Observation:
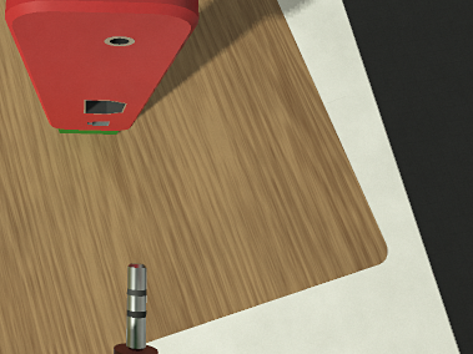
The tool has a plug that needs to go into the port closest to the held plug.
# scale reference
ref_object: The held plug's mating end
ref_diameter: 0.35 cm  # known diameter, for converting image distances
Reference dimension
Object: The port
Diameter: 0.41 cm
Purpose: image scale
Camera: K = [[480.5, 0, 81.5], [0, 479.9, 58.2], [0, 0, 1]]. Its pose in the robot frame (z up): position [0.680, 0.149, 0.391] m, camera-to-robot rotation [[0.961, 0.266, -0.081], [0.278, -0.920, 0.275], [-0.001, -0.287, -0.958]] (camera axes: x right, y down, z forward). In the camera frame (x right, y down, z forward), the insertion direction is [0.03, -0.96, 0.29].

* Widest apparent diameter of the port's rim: 20 px
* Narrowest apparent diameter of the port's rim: 6 px

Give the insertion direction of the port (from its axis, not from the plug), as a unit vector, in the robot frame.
[-0.25, 0.97, 0.00]
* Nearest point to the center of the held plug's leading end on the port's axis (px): [118, 263]
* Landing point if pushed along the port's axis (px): [136, 42]

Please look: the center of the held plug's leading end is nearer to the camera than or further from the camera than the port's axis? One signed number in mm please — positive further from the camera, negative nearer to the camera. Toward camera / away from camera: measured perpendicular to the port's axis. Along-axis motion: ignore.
1
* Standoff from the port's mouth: 43 mm

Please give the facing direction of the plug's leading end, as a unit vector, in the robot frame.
[-0.23, 0.97, 0.00]

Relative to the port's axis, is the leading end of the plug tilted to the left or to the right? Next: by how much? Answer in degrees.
Right, 1°

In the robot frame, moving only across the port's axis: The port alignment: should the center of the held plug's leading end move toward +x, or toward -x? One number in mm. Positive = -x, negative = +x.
3
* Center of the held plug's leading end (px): [137, 263]
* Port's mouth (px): [119, 41]

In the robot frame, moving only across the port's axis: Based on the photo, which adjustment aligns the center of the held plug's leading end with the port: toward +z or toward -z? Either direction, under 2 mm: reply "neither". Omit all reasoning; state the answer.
neither
